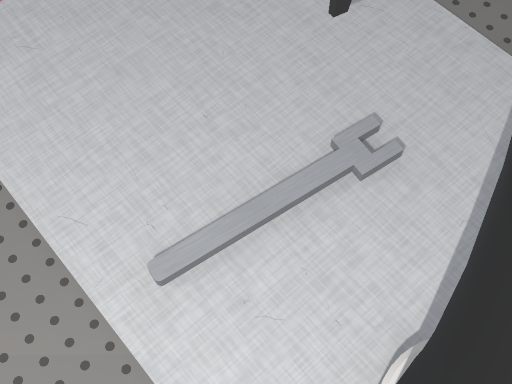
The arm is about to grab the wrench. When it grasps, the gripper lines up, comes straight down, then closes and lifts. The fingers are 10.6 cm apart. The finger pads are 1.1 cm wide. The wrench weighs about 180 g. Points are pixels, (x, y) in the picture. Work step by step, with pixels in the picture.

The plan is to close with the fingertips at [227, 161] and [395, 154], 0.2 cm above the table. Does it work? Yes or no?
Way in: a finger hits the wrench at [396, 142].
Answer: No
